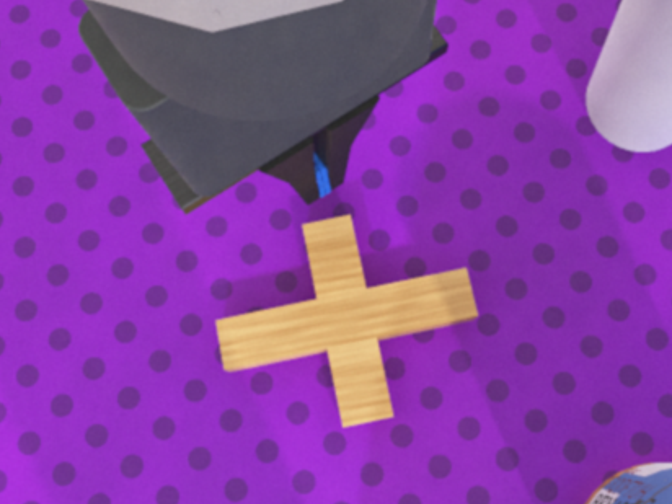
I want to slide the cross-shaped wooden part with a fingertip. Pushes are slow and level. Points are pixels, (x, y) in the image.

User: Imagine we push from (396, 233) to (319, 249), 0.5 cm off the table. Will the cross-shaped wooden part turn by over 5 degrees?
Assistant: Yes.
